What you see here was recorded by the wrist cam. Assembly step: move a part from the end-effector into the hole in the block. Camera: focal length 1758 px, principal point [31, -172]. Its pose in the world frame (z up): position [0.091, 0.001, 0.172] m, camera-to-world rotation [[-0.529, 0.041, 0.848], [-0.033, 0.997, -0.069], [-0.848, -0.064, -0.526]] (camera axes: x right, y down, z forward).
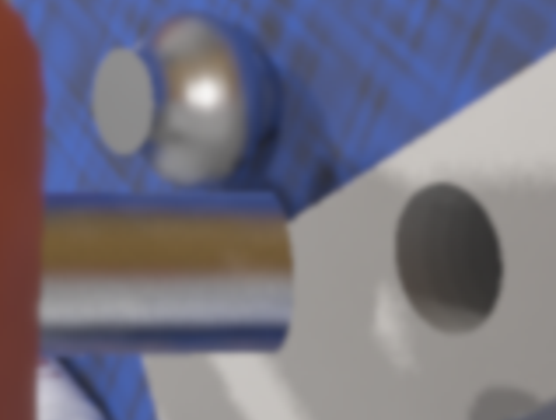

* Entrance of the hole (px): [446, 258]
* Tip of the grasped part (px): [269, 271]
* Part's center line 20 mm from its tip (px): [84, 273]
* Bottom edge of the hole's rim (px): [457, 335]
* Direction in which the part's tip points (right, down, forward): [0.99, 0.03, 0.16]
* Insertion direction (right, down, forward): [0.85, 0.06, 0.53]
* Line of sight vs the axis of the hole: 45.4 deg
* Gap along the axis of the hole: 25.0 mm
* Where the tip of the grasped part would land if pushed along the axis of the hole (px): [440, 256]
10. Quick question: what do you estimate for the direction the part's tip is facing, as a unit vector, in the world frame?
[-0.38, -0.01, -0.92]
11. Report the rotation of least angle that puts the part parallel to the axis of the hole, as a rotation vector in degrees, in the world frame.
[1, -22, 0]
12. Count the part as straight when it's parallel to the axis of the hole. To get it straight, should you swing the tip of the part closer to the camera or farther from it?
farther
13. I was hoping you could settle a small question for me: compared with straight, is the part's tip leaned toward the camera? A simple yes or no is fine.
Yes
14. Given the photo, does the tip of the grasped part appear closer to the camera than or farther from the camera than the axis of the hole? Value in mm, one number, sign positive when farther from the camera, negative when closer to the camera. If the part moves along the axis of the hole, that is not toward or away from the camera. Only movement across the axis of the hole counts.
1.0
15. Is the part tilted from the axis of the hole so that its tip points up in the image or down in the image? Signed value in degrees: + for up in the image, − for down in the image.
-4.3
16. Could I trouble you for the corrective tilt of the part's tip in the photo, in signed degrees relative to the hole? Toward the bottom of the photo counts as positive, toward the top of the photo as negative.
-4.3°
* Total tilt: 22.4 deg
